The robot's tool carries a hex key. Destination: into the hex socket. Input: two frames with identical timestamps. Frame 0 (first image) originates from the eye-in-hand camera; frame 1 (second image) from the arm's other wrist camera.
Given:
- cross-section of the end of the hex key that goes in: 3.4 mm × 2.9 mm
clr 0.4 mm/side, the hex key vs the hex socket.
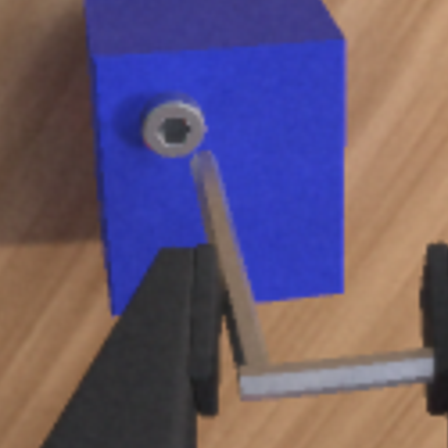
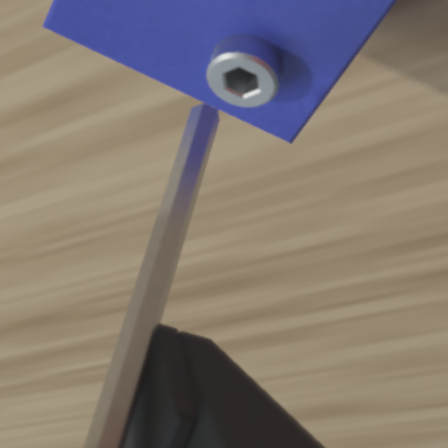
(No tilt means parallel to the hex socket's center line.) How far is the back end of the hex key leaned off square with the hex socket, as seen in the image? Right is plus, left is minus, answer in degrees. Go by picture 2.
2°

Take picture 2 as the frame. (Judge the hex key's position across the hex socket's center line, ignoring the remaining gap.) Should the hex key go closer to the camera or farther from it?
Farther

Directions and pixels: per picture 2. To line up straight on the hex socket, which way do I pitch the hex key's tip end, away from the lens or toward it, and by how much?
Away from the lens, 2°

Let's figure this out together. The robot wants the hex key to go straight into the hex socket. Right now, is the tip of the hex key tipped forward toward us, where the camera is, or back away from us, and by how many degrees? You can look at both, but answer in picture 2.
Forward toward us, 2 degrees.

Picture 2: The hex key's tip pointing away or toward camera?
toward

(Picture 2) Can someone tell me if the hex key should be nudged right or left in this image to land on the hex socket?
It should be nudged right.

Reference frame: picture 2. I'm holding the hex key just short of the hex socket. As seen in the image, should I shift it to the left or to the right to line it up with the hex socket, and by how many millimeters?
To the right, 2.6 mm

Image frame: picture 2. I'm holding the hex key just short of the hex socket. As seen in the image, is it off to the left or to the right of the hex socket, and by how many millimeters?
To the left, 2.6 mm
